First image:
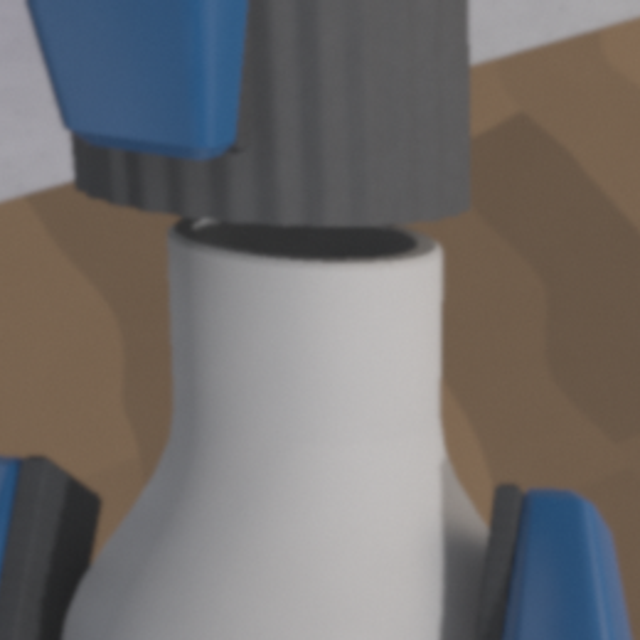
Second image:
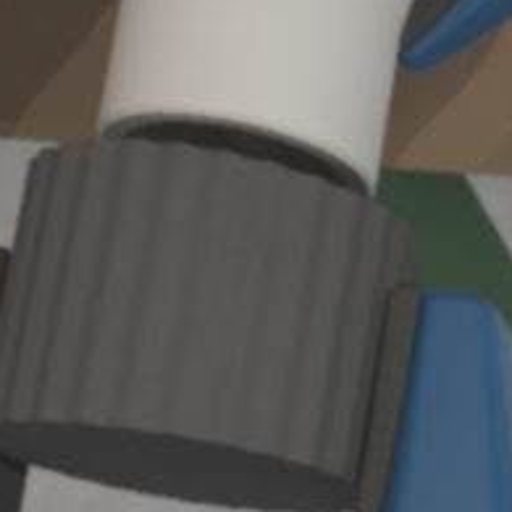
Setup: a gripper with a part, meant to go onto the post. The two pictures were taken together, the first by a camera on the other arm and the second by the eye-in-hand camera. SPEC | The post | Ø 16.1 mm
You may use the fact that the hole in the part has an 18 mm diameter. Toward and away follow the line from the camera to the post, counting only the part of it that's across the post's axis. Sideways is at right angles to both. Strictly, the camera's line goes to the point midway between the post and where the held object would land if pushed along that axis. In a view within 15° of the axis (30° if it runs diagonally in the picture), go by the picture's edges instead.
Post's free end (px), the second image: (238, 167)
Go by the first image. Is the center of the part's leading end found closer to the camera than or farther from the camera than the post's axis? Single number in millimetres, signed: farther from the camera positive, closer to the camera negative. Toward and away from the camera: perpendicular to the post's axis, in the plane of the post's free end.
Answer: 1.3
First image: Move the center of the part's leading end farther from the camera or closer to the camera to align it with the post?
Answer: Closer
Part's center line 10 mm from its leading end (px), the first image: (272, 26)
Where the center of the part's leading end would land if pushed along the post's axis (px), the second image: (237, 179)
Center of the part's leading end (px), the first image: (279, 194)
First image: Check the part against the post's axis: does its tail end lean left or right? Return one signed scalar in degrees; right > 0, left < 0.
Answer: -1.5
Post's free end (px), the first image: (307, 235)
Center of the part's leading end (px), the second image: (232, 212)
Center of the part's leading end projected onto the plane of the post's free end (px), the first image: (280, 229)
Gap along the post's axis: 2.2 mm
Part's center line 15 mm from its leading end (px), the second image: (189, 446)
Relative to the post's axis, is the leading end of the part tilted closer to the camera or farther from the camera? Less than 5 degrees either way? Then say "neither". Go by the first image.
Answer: neither
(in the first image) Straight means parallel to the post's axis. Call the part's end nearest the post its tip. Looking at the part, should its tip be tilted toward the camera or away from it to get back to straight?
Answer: away
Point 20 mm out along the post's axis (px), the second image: (182, 482)
